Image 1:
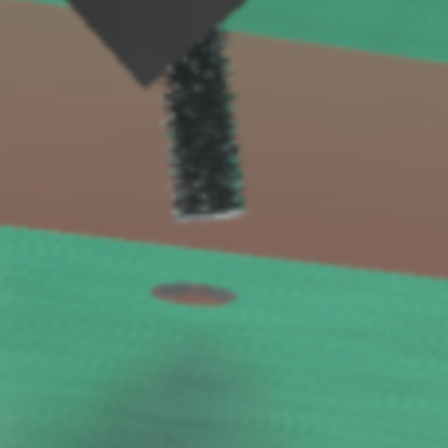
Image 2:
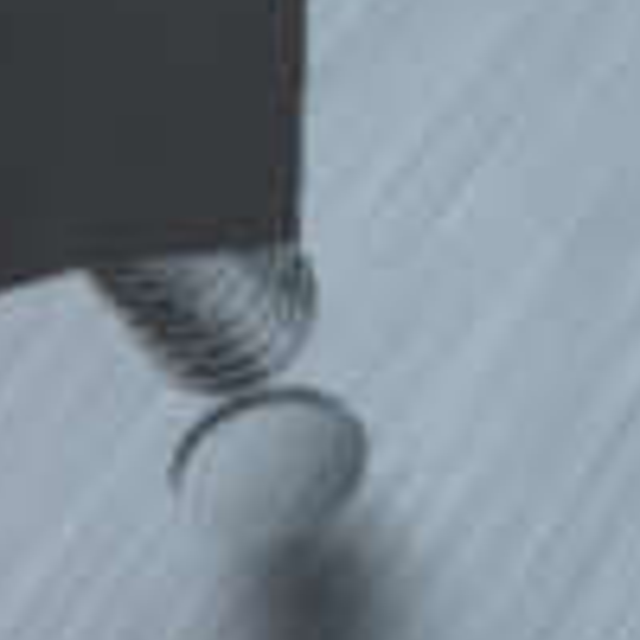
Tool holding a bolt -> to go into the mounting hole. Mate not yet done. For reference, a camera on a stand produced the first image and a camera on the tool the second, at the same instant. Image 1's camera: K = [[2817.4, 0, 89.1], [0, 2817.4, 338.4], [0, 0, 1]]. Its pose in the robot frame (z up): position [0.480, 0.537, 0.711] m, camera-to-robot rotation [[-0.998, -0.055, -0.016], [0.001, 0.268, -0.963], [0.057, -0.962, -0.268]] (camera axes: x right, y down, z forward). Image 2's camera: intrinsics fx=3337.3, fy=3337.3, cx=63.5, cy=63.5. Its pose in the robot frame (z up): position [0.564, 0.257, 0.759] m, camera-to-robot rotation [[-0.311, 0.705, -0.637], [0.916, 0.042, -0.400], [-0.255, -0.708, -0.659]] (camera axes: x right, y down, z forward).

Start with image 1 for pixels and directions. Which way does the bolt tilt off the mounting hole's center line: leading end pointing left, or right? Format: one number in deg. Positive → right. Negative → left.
+9.6
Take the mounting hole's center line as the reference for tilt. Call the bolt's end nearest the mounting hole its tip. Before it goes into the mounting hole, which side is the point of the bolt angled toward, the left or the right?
It's angled toward the right.
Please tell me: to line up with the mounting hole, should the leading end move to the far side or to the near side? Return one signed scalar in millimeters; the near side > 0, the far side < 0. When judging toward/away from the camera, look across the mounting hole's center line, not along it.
-0.1
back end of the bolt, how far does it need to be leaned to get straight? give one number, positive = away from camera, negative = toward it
-7.2°
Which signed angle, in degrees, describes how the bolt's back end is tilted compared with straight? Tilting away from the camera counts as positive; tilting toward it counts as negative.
+7.2°
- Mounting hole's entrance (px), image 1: (194, 294)
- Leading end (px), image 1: (210, 216)
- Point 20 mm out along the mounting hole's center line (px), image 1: (205, 137)
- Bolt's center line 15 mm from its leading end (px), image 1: (198, 95)
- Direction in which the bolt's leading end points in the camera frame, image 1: [0.10, 0.99, 0.14]
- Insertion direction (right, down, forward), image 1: [-0.06, 0.96, 0.27]
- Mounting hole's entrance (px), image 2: (268, 463)
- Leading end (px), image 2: (236, 321)
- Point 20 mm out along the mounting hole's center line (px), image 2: (182, 211)
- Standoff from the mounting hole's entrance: 10.1 mm
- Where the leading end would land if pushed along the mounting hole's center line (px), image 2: (278, 445)
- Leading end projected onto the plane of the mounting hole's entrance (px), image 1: (204, 295)
